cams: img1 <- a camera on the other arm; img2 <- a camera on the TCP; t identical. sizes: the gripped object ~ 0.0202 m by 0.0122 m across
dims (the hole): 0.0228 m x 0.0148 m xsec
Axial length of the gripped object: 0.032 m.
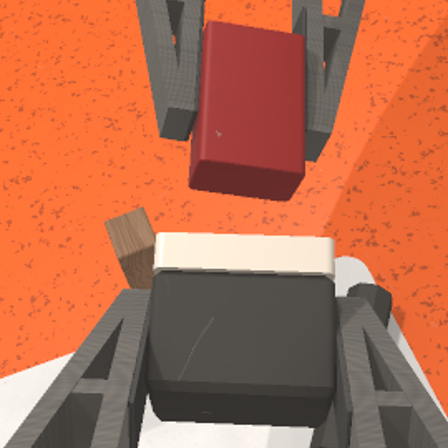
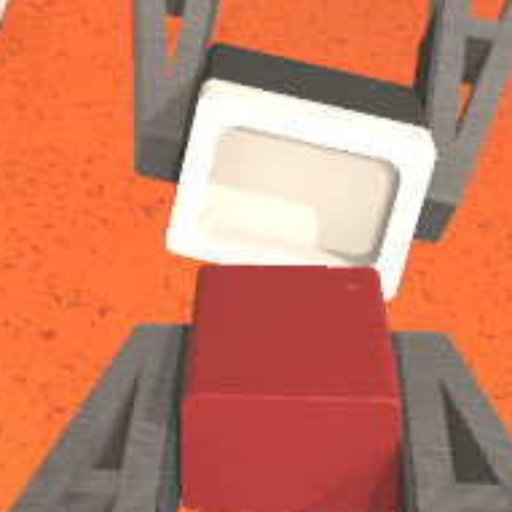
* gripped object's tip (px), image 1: [245, 182]
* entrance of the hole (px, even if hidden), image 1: [244, 260]
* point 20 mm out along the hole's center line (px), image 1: [247, 159]
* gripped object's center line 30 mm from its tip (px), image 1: [249, 51]
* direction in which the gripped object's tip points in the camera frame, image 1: [-0.05, 0.89, -0.45]
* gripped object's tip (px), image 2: [287, 315]
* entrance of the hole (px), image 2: [298, 199]
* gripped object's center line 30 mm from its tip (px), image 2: [289, 448]
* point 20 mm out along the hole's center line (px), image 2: [301, 261]
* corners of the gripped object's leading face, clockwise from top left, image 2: [196, 262], [380, 266], [376, 367], [196, 363]
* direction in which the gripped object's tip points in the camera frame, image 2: [0.06, -0.33, 0.94]
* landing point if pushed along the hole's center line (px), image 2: [286, 251]
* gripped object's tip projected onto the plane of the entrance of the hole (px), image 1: [242, 276]
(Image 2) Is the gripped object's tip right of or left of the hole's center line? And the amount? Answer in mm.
left, 1.7 mm
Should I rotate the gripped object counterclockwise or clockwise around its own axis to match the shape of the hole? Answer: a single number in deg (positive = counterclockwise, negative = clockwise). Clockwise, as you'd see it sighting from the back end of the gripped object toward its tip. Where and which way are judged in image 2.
-13
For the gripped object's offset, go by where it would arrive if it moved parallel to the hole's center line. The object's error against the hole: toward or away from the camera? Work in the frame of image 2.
Away
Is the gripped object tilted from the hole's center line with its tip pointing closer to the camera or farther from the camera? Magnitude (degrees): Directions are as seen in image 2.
0°
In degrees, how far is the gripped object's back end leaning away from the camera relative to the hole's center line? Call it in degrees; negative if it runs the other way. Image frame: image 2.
0
